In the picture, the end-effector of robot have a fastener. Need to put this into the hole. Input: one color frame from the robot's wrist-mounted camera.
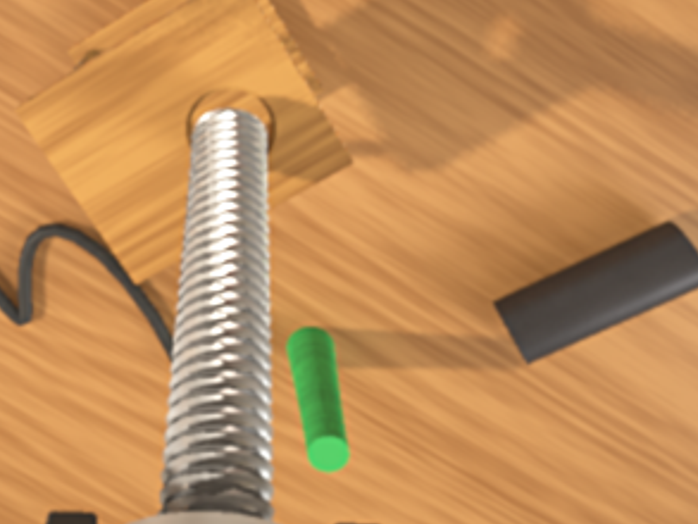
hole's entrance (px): x=230, y=129
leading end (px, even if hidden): x=229, y=134
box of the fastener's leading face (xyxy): [196, 108, 263, 159]
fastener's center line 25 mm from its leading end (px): x=226, y=220
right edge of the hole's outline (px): x=271, y=129
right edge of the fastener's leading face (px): x=263, y=134
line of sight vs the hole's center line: 18 degrees
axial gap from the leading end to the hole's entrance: 3.7 mm
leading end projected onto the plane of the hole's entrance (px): x=229, y=129
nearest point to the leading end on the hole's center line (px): x=230, y=134
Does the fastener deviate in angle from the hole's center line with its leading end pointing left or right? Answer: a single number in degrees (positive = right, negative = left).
1
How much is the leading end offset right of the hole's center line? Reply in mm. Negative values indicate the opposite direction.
-0.2
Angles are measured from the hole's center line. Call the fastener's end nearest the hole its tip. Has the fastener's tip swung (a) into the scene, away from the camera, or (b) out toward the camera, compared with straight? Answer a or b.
b
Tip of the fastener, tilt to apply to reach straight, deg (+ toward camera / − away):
-22°
